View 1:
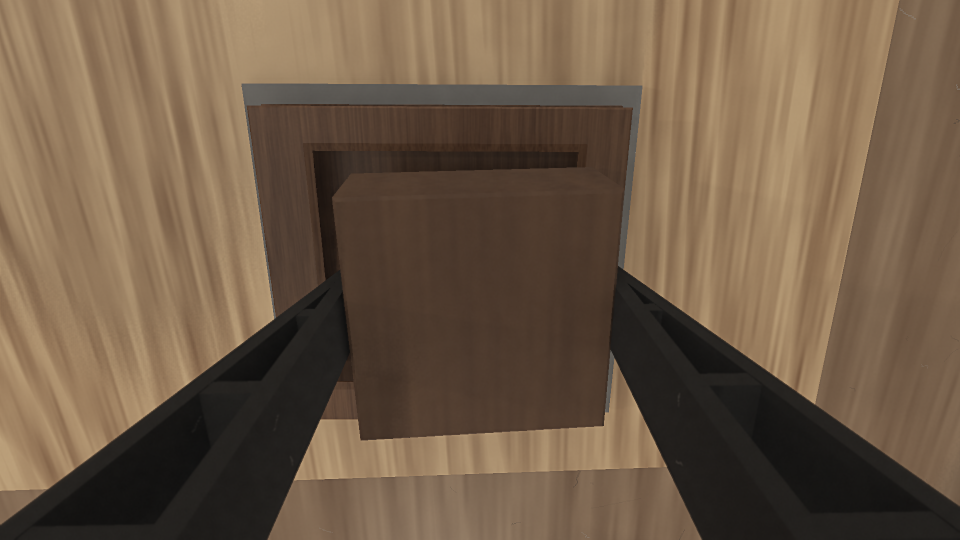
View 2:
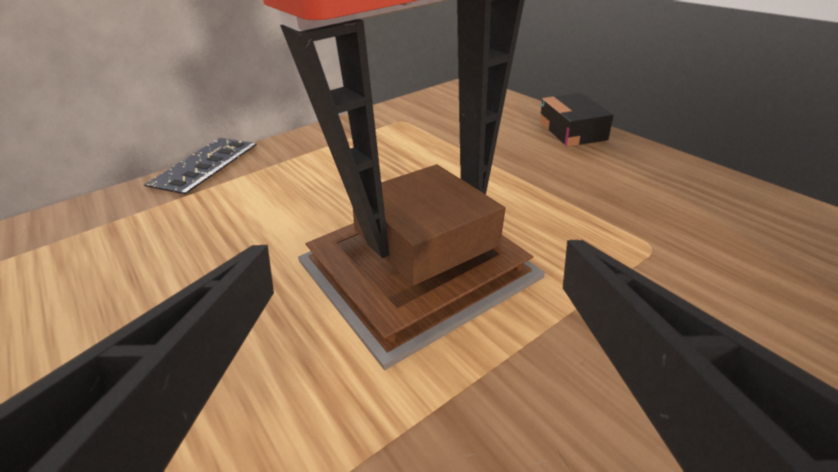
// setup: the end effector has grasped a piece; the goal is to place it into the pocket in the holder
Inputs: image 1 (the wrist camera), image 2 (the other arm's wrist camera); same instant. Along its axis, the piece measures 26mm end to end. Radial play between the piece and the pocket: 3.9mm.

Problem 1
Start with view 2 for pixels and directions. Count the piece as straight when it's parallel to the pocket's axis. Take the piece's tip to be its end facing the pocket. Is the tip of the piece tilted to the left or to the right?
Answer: The tip is tilted to the left.
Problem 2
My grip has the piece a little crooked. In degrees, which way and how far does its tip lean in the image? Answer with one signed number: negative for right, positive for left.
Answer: 4°
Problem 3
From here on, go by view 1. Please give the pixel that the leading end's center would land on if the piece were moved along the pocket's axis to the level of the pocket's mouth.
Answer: (475, 276)
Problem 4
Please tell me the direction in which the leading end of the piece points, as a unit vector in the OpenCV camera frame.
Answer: [-0.07, -0.36, 0.93]
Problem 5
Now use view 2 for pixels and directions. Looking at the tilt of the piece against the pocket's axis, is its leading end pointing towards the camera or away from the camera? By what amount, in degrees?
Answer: 1 degree towards
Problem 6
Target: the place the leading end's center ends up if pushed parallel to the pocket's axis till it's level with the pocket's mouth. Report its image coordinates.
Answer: (426, 242)
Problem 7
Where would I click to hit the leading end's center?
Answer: (425, 238)
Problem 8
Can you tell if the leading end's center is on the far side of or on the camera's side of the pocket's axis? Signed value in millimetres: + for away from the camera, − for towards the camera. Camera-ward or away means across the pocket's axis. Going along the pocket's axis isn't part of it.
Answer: 4.0
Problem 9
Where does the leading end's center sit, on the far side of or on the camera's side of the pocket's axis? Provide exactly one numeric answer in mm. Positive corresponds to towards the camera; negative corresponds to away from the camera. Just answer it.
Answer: -4.0
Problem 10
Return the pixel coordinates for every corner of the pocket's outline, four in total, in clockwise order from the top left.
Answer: (335, 241), (429, 202), (500, 253), (397, 307)
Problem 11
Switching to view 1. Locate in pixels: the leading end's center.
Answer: (475, 280)
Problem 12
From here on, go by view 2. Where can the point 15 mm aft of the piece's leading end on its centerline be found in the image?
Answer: (426, 216)
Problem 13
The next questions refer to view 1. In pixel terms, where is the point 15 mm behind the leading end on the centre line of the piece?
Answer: (479, 304)
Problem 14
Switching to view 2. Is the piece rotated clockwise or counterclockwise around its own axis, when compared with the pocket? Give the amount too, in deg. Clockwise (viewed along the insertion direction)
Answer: 1 degree counterclockwise
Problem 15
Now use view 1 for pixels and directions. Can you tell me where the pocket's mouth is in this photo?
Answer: (447, 276)
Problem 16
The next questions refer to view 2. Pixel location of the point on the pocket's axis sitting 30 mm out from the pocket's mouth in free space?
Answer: (411, 202)
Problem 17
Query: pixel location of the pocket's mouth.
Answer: (415, 247)
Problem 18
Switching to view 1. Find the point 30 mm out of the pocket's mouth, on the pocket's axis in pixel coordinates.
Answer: (440, 324)
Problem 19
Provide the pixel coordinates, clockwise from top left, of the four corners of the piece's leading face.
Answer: (354, 175), (588, 169), (575, 368), (374, 379)
